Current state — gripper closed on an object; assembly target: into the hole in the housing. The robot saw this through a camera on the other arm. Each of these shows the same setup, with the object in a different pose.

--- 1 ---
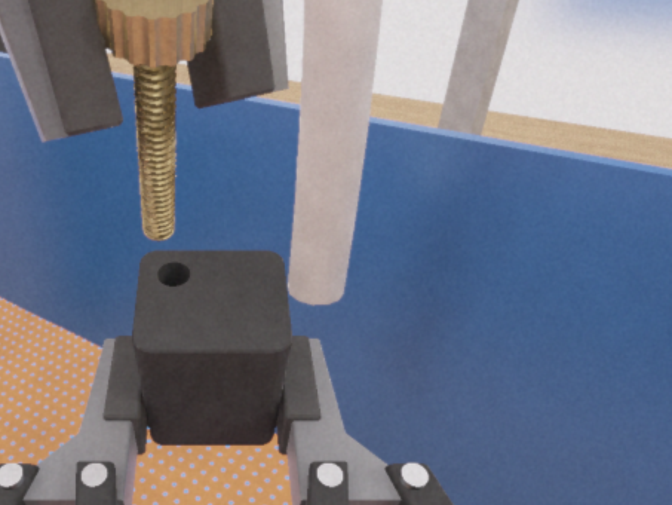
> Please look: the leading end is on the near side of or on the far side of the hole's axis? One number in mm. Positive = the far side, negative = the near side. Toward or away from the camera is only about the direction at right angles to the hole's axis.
4.2
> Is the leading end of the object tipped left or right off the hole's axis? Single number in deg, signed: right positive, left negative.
-3
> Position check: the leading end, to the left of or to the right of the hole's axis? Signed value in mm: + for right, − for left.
-2.1
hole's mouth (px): (173, 274)
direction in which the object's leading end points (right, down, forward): [-0.07, 0.47, 0.88]

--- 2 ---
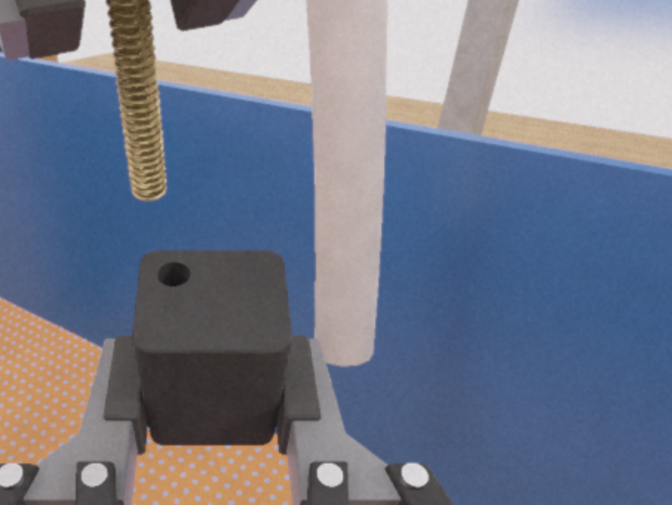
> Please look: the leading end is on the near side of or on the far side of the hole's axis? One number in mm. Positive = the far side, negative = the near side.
2.3
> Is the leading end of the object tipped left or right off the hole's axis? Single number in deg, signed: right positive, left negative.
0
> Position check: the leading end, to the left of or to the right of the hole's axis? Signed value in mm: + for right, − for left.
-3.0
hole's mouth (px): (173, 274)
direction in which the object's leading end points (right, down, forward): [0.00, 0.61, 0.79]

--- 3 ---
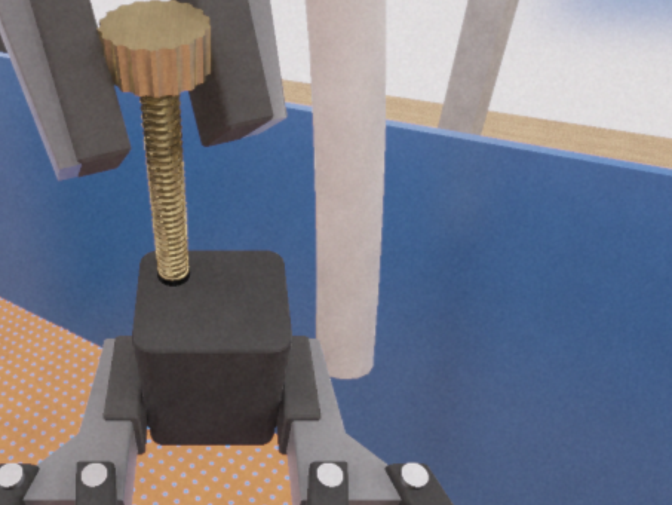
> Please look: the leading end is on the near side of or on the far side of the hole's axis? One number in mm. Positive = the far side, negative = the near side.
0.0
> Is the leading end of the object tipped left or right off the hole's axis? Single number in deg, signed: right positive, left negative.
0
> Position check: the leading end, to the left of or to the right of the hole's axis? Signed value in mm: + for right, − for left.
0.0
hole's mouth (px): (173, 274)
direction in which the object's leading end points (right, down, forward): [0.00, 0.61, 0.79]

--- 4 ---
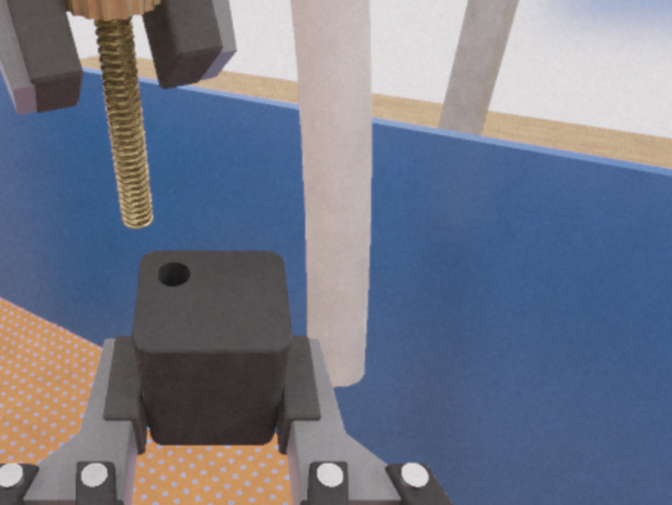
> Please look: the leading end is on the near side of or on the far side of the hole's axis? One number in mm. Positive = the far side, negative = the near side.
10.3
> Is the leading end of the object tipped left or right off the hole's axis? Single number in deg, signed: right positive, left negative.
0
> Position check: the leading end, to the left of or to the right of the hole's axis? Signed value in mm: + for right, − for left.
-5.8
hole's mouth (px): (173, 274)
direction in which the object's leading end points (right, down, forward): [0.00, 0.64, 0.77]

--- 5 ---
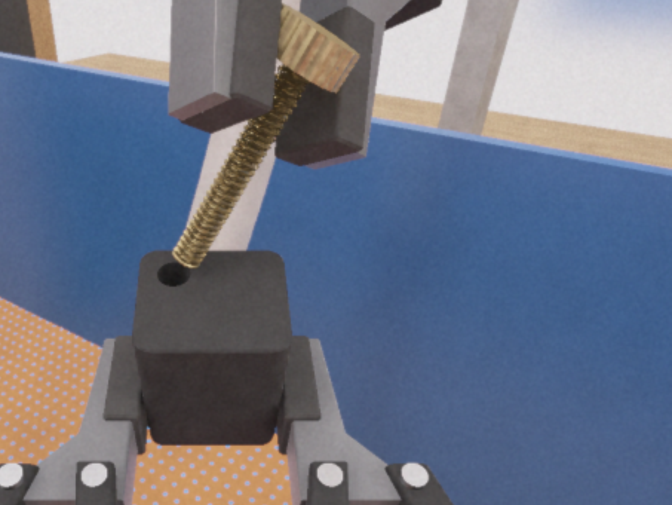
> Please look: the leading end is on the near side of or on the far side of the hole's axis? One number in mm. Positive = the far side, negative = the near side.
2.2
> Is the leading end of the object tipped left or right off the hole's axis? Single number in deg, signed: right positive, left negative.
-30
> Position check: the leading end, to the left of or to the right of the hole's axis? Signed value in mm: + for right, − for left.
2.5
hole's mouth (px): (173, 274)
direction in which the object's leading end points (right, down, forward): [-0.48, 0.70, 0.54]

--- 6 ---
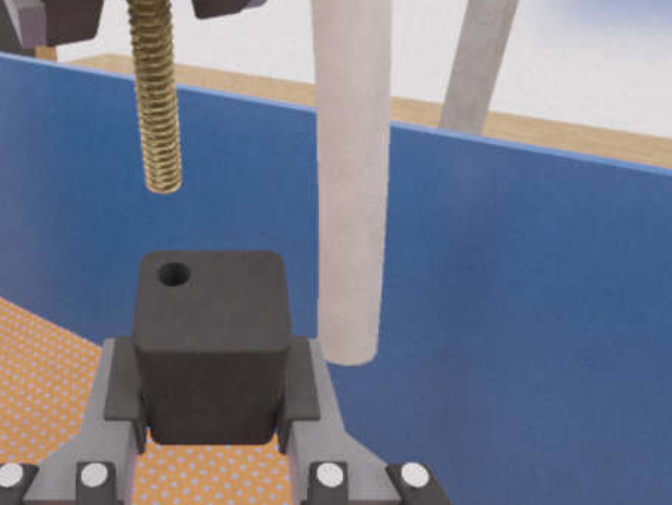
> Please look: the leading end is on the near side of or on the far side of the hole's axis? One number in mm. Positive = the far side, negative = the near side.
1.9
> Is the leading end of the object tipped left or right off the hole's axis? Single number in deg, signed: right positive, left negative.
0
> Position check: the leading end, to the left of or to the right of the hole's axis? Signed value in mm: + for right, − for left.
-0.5
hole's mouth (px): (173, 274)
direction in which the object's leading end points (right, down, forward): [0.00, 0.61, 0.79]

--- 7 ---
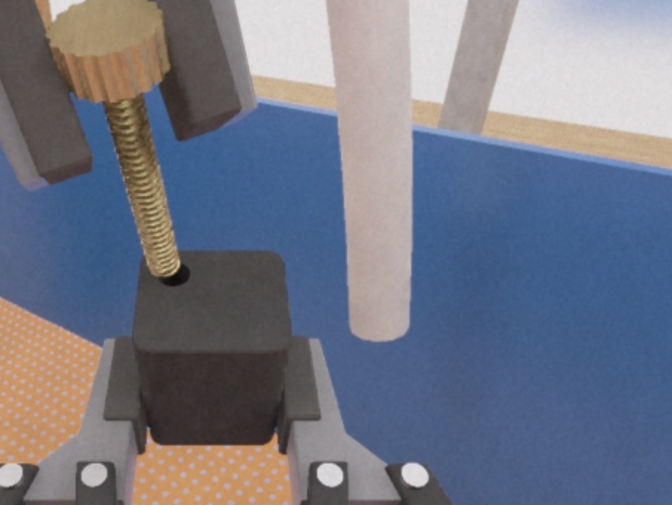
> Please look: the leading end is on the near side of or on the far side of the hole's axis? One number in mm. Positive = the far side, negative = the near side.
-0.6
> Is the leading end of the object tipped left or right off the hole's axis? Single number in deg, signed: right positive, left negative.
6
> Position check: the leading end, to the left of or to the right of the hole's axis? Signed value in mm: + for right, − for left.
-1.6
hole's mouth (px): (173, 274)
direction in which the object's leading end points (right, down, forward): [0.09, 0.55, 0.83]

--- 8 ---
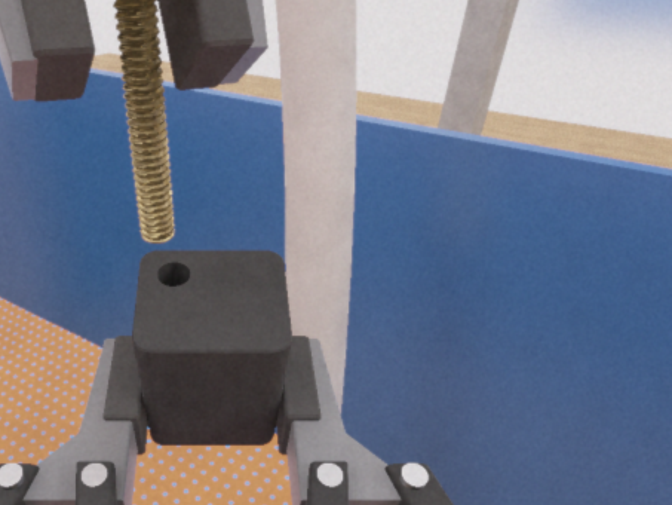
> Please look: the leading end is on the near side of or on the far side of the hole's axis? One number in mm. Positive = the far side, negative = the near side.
-0.8
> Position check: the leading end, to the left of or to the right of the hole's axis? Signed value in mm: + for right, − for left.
-2.2
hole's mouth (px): (173, 274)
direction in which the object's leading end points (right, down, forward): [0.01, 0.70, 0.72]
